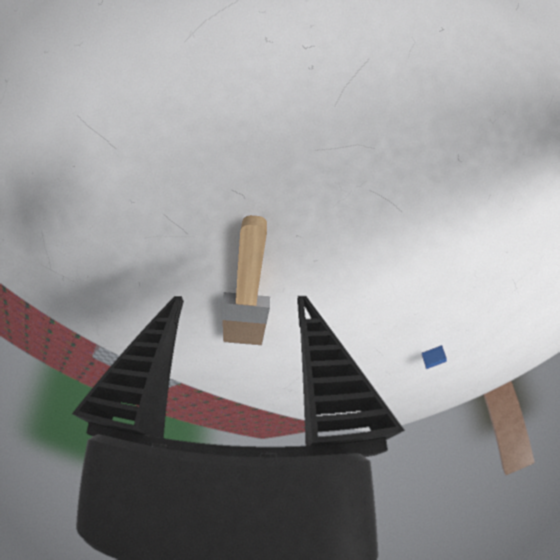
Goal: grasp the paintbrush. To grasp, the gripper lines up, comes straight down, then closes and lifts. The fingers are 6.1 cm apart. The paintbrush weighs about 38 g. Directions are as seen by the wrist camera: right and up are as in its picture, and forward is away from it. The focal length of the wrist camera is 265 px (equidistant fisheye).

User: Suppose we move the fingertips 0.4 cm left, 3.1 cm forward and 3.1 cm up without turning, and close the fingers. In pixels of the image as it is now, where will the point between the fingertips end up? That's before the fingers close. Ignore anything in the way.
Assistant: (240, 246)

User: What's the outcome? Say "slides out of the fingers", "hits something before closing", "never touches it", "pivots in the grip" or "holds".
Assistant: never touches it
